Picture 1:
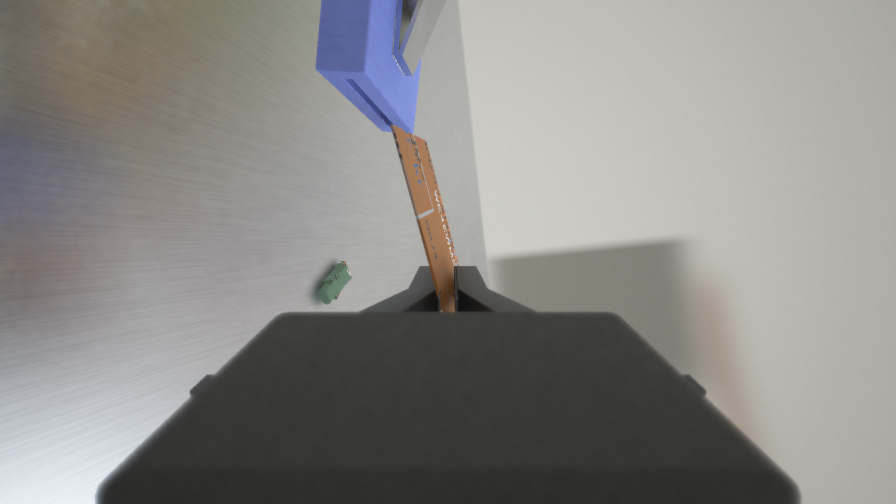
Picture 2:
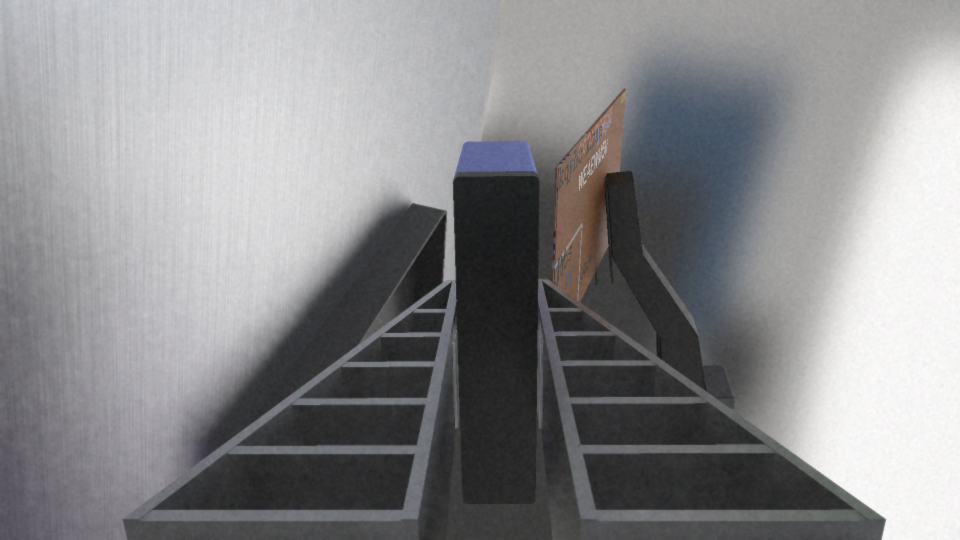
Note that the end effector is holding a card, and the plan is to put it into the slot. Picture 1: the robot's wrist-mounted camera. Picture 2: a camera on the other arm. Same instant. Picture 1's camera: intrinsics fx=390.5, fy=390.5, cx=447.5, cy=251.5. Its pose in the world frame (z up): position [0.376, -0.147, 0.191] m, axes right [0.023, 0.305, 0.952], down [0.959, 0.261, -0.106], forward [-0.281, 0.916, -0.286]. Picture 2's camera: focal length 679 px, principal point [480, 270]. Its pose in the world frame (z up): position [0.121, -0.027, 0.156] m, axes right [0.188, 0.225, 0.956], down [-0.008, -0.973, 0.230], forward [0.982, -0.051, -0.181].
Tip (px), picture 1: [411, 134]
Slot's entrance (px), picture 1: [375, 109]
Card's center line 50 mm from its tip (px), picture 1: [446, 264]
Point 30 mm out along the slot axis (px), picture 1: [367, 191]
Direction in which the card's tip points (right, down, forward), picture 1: [-0.25, -0.96, -0.15]
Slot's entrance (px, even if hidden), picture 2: [496, 281]
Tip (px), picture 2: [553, 268]
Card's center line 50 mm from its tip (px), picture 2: [596, 199]
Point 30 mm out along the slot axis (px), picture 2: [496, 244]
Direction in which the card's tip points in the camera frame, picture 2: [-0.36, 0.44, -0.82]
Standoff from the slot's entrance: 7.8 mm
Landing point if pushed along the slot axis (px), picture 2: [555, 279]
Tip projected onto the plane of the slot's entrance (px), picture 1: [413, 112]
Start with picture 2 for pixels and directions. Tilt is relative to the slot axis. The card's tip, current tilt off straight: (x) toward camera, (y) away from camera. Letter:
y
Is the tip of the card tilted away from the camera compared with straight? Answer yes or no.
yes
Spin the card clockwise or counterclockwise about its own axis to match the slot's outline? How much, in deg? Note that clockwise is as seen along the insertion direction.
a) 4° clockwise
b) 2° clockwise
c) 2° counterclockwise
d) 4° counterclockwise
b
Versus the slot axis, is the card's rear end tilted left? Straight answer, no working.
No
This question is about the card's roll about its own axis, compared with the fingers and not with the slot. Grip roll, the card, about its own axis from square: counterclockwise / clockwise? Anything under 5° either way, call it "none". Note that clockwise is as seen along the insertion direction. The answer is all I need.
Counterclockwise
